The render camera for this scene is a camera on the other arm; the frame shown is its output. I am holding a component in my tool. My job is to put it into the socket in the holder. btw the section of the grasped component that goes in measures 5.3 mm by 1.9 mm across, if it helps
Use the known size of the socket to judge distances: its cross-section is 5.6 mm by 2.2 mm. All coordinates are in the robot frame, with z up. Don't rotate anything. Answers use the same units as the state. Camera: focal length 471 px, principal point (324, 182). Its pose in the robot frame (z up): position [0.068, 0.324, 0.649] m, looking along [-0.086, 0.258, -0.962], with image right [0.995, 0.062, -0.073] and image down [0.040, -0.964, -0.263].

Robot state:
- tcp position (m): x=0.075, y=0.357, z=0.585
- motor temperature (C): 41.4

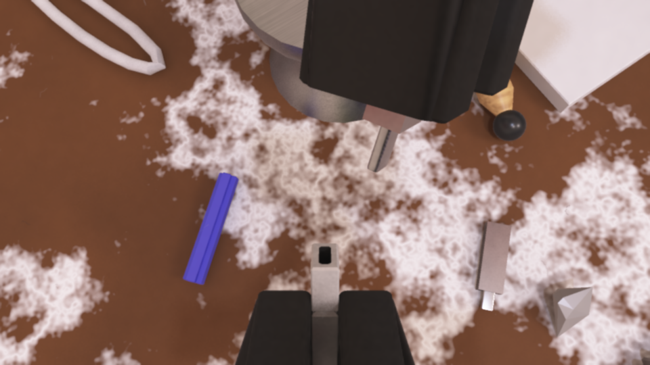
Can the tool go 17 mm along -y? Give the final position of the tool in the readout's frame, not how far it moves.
x=0.075, y=0.340, z=0.585
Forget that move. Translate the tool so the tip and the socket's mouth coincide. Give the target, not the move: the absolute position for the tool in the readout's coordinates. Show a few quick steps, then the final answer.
Now at x=0.075, y=0.357, z=0.585
Move by x=-0.008, y=-0.013, z=-0.011
x: 0.075 - 0.008 = 0.067
y: 0.357 - 0.013 = 0.344
z: 0.585 - 0.011 = 0.574
Final answer: x=0.067, y=0.344, z=0.574
